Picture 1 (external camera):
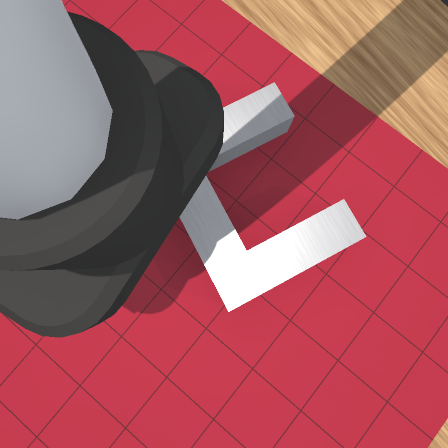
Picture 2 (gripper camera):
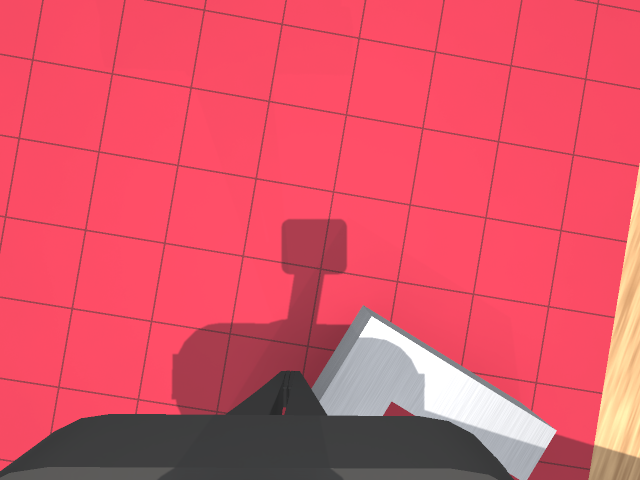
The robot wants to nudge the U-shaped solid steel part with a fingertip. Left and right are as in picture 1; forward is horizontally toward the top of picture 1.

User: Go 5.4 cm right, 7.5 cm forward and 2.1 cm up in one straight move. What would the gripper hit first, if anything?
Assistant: The U-shaped solid steel part
